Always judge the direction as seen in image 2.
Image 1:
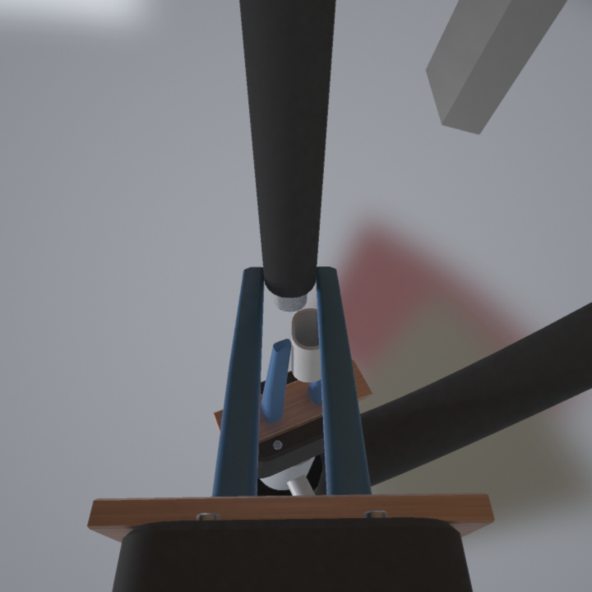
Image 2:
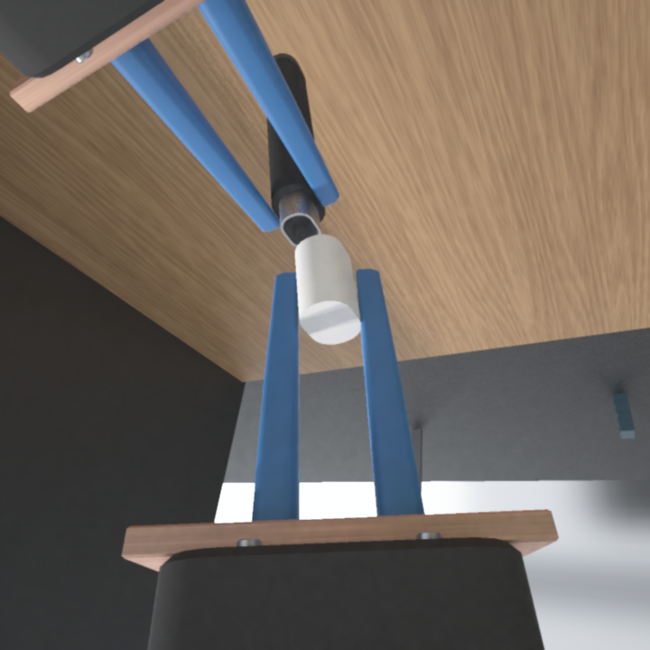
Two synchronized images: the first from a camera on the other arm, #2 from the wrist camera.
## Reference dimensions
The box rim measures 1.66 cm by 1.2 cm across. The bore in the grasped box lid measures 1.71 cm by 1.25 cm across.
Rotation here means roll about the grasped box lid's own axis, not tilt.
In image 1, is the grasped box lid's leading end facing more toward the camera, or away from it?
Toward
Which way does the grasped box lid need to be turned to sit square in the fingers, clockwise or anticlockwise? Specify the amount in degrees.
24 deg clockwise
